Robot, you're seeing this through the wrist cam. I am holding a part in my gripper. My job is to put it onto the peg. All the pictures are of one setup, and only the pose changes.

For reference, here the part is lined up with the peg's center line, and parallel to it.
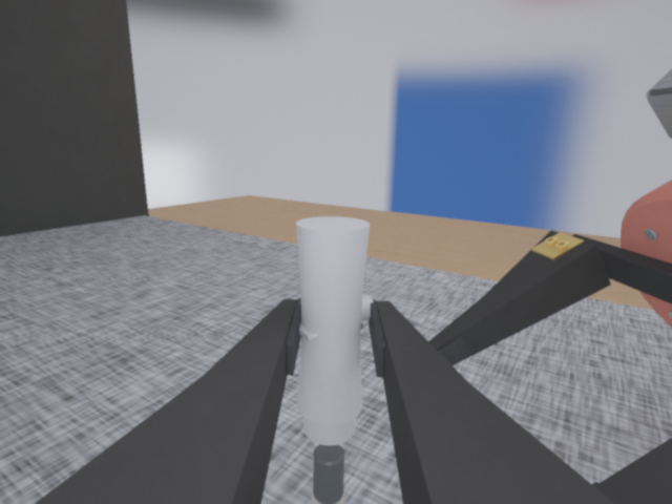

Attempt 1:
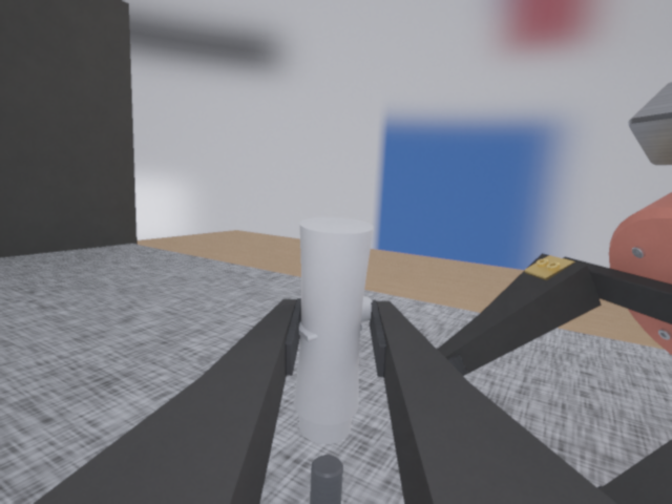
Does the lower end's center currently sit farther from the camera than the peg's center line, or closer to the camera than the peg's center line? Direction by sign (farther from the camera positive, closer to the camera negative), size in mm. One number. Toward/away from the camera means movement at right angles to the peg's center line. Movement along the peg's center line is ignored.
4.1

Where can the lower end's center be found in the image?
(325, 425)

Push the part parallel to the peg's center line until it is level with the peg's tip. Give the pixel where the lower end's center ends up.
(323, 455)

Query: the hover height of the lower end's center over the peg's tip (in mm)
11.9 mm

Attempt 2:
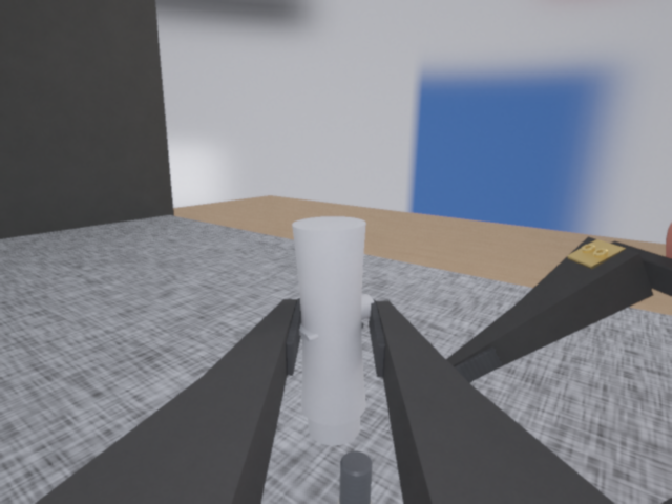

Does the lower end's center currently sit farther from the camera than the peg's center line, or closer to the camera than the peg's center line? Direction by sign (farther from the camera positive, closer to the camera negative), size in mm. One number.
2.8

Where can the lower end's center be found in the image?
(334, 427)

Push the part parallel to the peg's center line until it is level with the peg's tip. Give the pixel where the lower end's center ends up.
(333, 454)

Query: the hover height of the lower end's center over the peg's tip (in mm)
11.2 mm

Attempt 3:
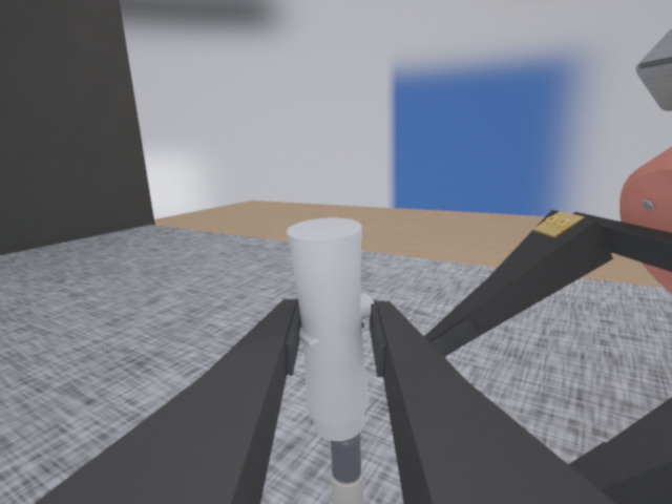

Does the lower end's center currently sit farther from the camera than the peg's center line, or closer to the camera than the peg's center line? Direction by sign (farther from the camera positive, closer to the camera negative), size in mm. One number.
-2.4

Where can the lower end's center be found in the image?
(339, 421)

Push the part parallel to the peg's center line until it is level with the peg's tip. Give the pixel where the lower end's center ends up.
(339, 436)

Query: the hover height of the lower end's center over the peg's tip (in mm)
6.5 mm

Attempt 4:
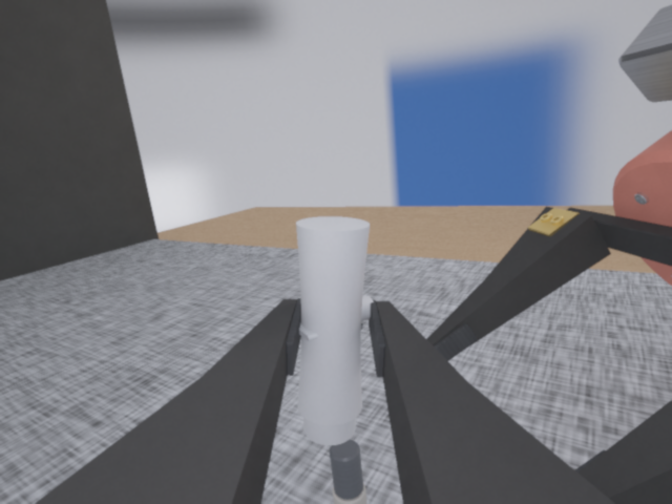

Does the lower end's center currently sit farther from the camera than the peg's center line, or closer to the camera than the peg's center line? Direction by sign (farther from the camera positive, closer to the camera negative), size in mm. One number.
-2.5

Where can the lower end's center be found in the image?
(329, 427)

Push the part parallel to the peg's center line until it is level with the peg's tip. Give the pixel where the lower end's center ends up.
(332, 454)

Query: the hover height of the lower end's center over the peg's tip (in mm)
11.6 mm

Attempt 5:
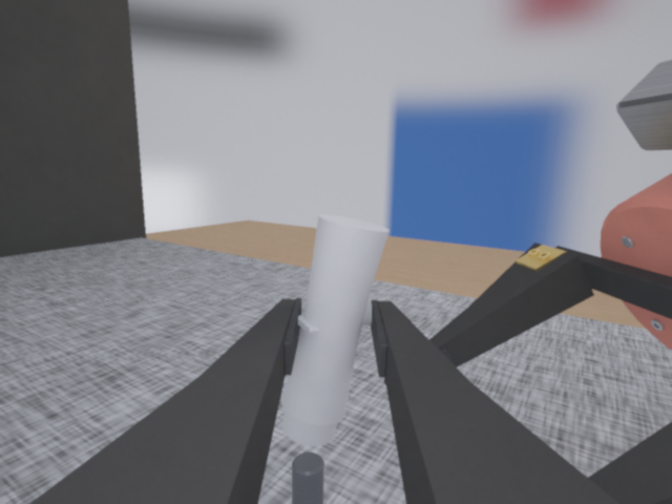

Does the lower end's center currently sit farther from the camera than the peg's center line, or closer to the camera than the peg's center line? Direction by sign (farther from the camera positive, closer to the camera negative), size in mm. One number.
0.0

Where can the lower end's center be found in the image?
(308, 428)

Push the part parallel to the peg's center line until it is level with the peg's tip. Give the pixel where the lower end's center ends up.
(308, 461)

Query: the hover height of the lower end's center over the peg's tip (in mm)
12.9 mm

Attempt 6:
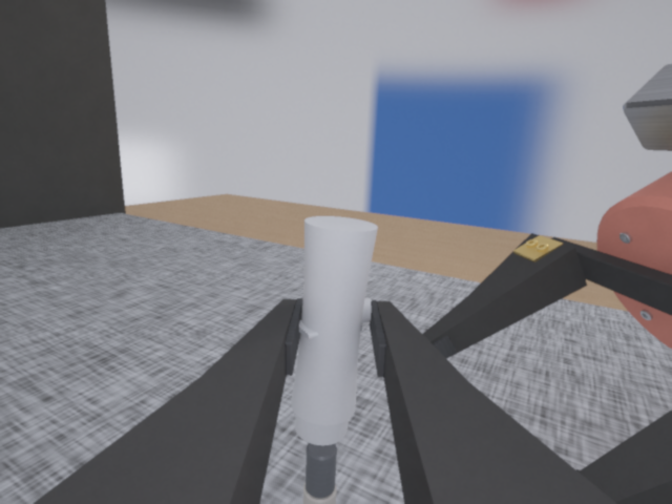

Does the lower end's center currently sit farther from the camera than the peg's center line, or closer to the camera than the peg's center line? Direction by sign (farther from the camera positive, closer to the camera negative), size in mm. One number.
-3.4

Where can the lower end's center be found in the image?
(321, 427)

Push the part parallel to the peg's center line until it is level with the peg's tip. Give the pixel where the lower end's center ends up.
(320, 453)

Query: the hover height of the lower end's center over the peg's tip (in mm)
11.1 mm

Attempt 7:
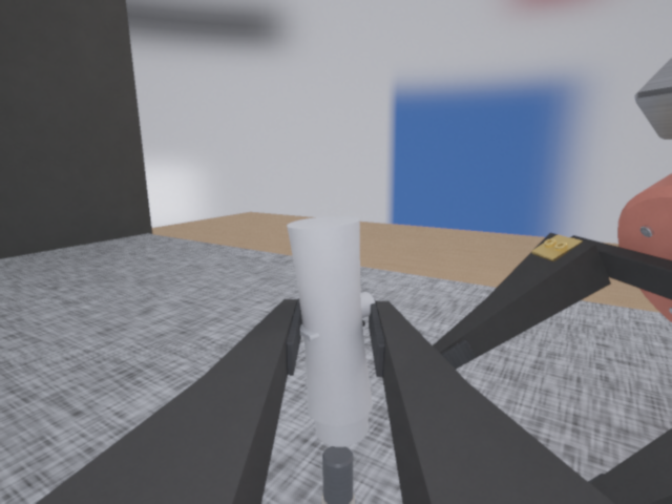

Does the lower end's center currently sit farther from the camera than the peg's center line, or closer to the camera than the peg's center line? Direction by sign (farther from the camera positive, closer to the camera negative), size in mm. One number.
-2.8

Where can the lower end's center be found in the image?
(342, 428)

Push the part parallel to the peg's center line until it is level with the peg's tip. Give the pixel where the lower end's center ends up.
(342, 459)

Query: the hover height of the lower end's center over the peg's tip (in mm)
12.6 mm
